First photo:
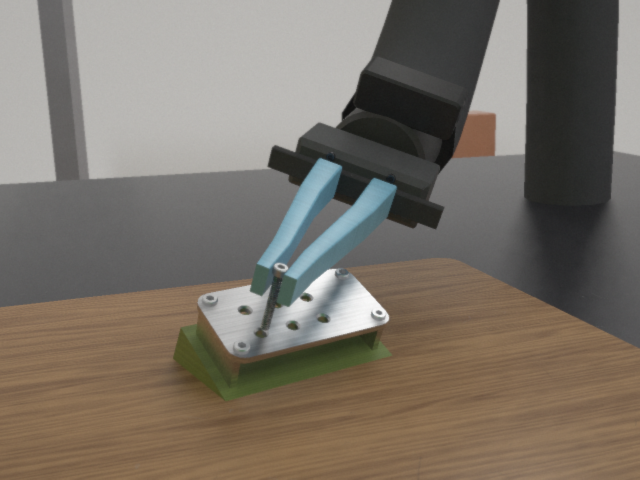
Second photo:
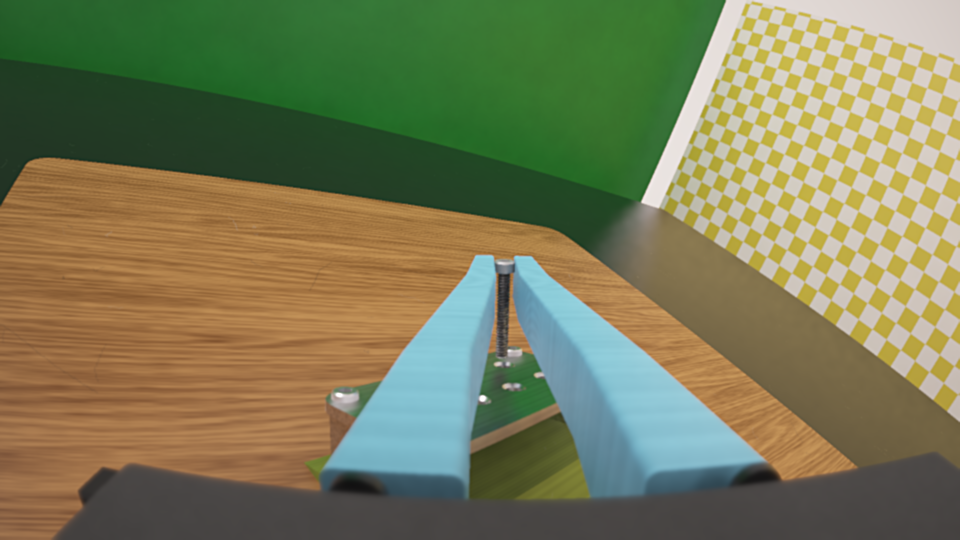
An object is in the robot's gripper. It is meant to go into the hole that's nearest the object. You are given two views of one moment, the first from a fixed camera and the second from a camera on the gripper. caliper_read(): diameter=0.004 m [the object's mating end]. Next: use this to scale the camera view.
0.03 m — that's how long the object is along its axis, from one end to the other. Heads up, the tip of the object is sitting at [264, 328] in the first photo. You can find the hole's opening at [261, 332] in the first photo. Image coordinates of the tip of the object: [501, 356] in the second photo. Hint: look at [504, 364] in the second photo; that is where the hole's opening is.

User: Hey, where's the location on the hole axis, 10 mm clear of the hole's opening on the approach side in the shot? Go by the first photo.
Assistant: [264, 313]
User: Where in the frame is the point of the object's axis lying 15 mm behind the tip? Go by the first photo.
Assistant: [272, 298]
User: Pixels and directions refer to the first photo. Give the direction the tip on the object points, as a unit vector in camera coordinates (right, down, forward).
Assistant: [-0.25, 0.86, 0.45]
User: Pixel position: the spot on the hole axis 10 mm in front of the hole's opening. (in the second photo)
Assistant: [506, 333]
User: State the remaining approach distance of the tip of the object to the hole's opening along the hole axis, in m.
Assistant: 0.0027 m
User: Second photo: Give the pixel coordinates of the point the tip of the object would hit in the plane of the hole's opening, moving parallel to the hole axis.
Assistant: [501, 364]
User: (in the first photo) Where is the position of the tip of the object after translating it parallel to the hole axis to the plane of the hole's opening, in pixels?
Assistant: [263, 333]
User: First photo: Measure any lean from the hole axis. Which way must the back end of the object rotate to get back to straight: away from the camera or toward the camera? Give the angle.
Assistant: Toward the camera, 5°
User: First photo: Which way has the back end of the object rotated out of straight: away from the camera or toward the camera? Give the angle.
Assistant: Away from the camera, 5°
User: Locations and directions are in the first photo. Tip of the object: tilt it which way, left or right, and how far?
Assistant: 3° to the right
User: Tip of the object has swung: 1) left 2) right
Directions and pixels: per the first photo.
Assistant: 1
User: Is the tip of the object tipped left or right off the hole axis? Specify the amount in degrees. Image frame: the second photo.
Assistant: 1° right
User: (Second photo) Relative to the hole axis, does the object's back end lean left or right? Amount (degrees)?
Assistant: 1° left
